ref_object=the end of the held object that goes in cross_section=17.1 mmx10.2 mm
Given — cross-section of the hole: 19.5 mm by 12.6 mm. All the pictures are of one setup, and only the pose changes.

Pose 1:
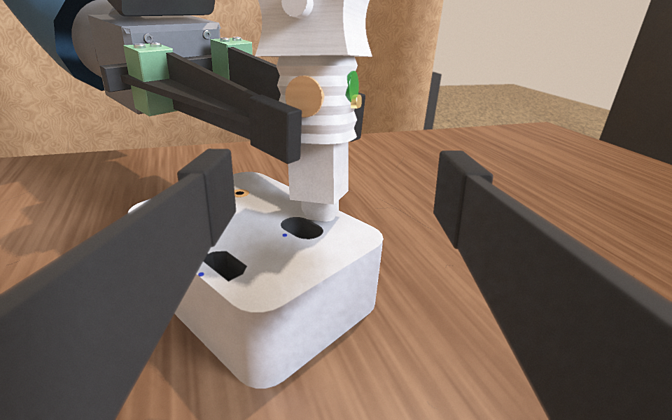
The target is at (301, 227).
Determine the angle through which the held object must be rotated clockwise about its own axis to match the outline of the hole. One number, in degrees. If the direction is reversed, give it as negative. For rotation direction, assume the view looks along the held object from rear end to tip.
23.5
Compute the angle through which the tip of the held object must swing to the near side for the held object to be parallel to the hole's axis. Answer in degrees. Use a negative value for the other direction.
-8.2
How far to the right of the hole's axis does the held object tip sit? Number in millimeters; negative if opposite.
8.0

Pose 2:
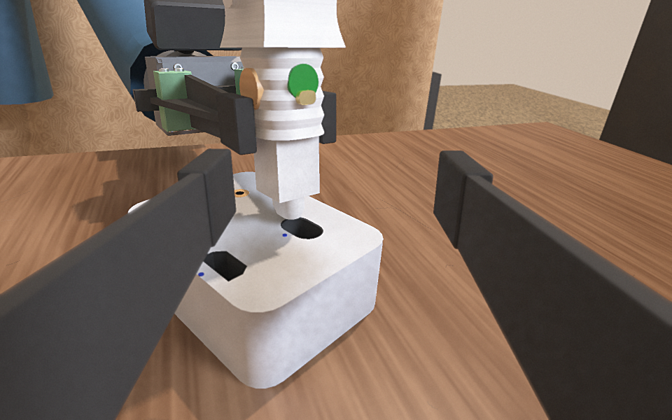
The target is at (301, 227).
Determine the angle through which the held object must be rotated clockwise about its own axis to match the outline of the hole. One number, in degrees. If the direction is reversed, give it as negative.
-9.9
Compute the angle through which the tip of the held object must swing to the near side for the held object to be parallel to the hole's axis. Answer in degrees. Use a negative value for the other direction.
-6.3
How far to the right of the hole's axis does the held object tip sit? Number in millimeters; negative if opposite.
-5.7

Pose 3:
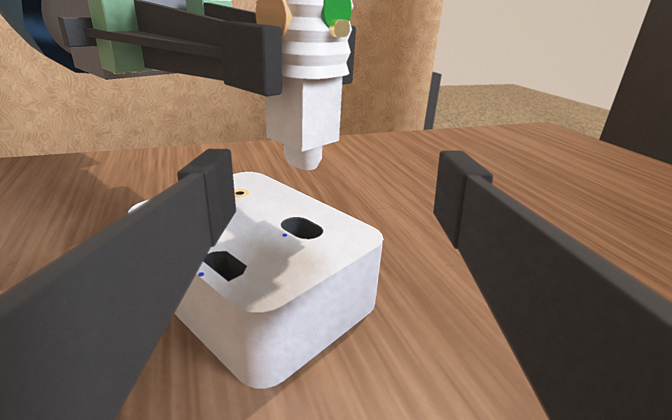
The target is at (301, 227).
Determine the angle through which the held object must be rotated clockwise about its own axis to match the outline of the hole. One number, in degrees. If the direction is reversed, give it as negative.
0.0
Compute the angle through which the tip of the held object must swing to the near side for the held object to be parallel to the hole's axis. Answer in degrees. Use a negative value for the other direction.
0.0
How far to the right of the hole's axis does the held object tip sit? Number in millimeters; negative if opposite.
0.0

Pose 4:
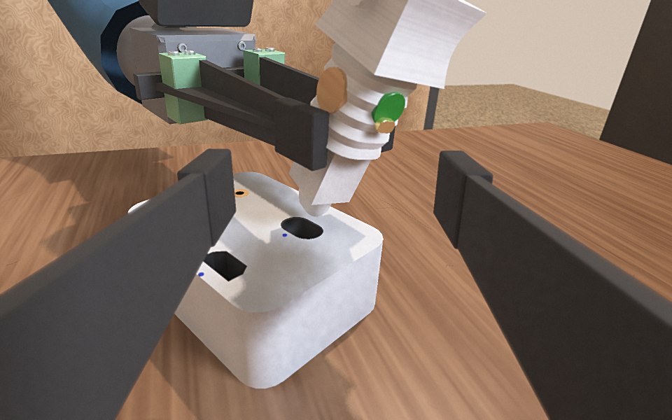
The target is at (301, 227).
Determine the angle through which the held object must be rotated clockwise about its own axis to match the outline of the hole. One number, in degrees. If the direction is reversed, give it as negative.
-12.2
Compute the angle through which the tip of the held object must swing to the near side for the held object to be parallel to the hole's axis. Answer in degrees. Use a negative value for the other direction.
9.2
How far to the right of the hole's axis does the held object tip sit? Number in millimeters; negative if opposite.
3.5

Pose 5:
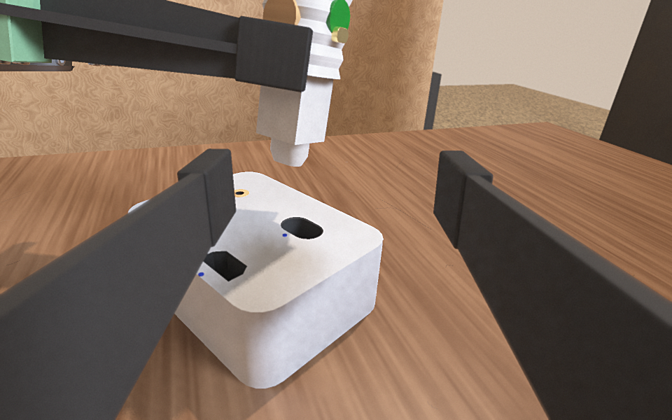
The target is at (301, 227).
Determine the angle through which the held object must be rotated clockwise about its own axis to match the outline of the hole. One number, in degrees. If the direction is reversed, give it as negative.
8.6
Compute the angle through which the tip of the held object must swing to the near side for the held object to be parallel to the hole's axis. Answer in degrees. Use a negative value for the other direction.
-7.4
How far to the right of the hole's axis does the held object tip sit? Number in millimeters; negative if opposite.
-6.1

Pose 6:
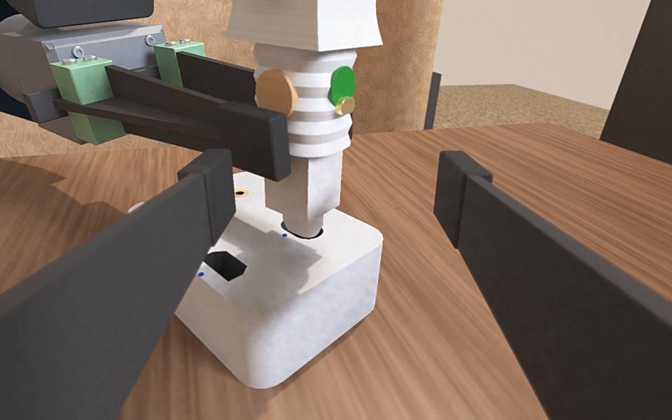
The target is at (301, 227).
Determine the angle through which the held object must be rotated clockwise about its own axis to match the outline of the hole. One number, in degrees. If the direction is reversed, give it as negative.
7.4
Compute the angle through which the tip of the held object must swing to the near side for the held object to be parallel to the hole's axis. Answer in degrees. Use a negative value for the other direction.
0.0
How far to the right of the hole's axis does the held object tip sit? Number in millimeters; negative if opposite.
0.3
